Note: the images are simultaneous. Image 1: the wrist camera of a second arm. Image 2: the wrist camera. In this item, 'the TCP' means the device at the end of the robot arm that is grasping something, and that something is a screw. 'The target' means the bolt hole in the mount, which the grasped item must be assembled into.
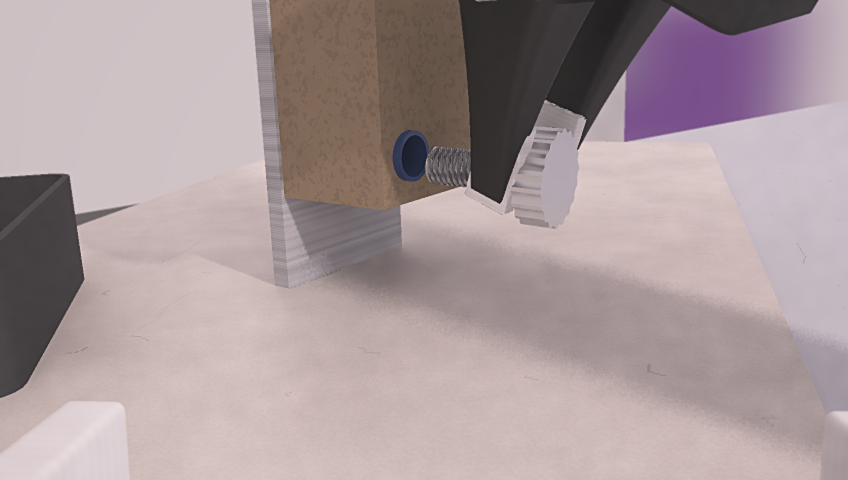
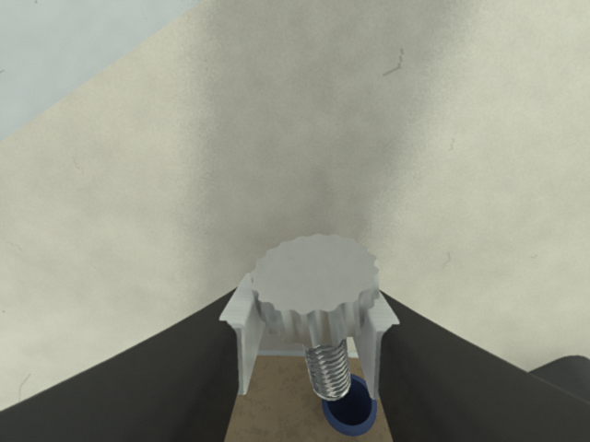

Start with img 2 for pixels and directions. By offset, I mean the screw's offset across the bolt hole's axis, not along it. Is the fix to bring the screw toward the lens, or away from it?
Toward the lens, 3 mm.
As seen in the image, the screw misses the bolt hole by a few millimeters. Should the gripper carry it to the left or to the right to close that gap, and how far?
To the right, 5 mm
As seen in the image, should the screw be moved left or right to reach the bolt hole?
Right
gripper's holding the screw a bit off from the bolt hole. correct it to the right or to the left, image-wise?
to the right
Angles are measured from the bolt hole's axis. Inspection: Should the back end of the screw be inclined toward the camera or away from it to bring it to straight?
The back end should be inclined 2.1° toward the camera.
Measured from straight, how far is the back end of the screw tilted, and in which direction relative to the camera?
2.1°, away from the camera
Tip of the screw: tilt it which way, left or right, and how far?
5.5° to the left
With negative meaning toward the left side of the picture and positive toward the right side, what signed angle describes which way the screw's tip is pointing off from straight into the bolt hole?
+5.5°
